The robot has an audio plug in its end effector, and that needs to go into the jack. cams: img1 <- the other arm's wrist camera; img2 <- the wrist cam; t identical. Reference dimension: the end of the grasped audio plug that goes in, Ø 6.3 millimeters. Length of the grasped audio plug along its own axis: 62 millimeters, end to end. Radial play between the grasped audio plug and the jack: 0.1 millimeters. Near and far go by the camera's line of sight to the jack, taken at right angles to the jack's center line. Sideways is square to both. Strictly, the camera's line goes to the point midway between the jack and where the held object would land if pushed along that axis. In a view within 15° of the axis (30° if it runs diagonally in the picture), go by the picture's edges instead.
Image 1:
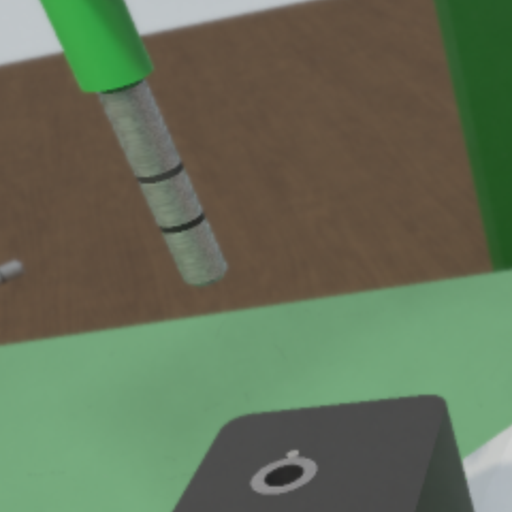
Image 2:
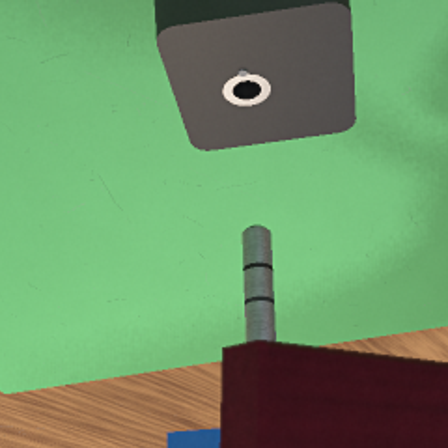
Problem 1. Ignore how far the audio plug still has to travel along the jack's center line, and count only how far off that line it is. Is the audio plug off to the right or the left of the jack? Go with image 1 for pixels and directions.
It's off to the left.

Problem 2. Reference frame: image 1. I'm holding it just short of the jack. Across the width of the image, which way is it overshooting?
To the left.

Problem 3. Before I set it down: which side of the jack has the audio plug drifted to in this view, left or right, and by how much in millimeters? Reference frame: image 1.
Left, 0.6 millimeters

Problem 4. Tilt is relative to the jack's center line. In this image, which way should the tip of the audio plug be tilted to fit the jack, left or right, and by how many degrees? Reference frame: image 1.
Left, 4 degrees

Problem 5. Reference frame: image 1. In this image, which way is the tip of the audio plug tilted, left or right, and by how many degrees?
Right, 4 degrees

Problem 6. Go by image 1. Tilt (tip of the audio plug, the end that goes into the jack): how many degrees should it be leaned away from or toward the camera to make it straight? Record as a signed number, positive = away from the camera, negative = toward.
-2°

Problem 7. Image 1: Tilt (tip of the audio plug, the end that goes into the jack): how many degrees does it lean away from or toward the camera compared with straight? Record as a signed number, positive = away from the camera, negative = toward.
2°
